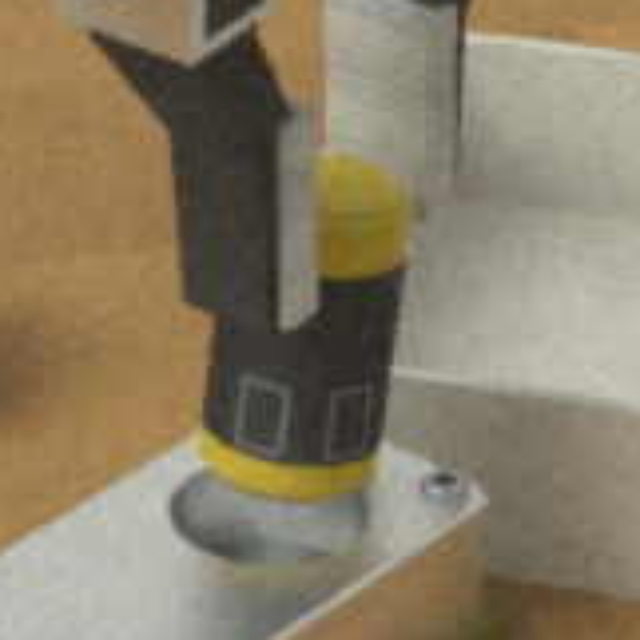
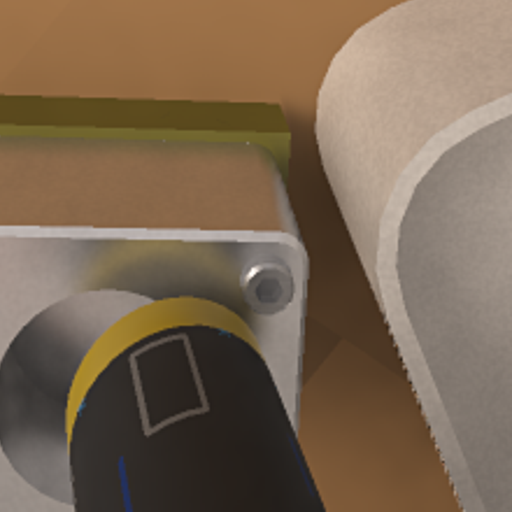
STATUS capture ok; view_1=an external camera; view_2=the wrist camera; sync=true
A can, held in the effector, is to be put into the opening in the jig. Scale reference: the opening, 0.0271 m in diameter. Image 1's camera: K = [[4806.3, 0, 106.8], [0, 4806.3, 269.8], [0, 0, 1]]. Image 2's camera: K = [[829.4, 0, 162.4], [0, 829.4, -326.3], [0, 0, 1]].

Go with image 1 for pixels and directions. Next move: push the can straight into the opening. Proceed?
Not yet. Tilt the can's rear end 5 degrees to the left and 7 degrees nearer to the camera, pivoting on its leading end. Move the can 2.2 mm to the left and 7.8 mm nearer to the camera. Then guide it straight in.
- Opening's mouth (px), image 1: [268, 510]
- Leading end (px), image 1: [286, 469]
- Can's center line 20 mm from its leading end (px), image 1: [303, 336]
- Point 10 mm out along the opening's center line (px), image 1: [270, 447]
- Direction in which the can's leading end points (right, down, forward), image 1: [-0.10, 0.91, 0.39]
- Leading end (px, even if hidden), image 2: [165, 385]
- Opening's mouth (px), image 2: [102, 398]
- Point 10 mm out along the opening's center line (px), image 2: [101, 477]
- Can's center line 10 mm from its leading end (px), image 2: [184, 462]
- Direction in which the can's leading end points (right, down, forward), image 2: [-0.21, -0.01, 0.98]
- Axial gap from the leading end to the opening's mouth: 1.7 mm
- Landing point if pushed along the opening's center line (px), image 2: [164, 374]
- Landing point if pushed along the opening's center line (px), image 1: [285, 480]

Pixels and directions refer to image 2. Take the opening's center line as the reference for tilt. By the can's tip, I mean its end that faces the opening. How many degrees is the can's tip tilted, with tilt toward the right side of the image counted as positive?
-9°
